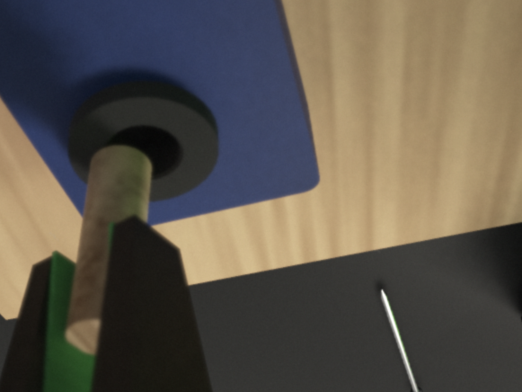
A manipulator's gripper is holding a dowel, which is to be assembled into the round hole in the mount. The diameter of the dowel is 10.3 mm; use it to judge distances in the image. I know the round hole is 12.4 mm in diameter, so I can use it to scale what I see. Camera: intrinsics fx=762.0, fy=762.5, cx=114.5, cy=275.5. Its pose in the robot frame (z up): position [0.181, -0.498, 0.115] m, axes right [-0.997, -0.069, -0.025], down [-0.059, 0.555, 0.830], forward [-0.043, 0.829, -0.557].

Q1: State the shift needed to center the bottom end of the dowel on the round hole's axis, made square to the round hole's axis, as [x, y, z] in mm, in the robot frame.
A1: [-3.4, -3.0, 0.0]
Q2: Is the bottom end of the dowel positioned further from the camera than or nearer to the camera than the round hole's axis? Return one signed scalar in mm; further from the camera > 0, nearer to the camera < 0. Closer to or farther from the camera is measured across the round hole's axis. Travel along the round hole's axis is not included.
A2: +2.7
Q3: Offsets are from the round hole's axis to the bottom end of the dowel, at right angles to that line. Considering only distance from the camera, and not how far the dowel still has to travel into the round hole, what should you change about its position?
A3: Move it closer to the camera
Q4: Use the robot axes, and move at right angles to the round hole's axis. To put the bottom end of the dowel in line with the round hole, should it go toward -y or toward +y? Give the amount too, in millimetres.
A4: -y, 3.0 mm
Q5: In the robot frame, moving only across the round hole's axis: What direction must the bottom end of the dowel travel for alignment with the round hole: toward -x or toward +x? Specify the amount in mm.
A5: -x, 3.4 mm
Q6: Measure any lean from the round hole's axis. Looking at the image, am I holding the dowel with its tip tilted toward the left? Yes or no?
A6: No
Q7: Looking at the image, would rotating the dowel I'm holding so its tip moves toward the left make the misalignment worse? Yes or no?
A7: No
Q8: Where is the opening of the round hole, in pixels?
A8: (143, 154)
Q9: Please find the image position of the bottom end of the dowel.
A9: (121, 167)
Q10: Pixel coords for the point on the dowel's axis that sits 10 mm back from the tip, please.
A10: (115, 212)
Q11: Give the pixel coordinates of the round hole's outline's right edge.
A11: (180, 154)
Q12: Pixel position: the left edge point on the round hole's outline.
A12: (106, 153)
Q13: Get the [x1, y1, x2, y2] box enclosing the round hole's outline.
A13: [106, 127, 180, 178]
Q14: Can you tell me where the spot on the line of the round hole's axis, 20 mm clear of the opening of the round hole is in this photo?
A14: (142, 251)
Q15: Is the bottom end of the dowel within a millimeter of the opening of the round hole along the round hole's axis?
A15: yes
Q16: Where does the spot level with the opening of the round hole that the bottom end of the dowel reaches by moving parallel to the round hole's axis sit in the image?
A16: (121, 164)
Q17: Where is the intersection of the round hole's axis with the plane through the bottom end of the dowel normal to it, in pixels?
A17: (143, 156)
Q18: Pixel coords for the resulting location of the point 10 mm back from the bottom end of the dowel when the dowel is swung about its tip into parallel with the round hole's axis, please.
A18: (119, 213)
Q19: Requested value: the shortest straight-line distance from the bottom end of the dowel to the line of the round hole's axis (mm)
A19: 4.6 mm
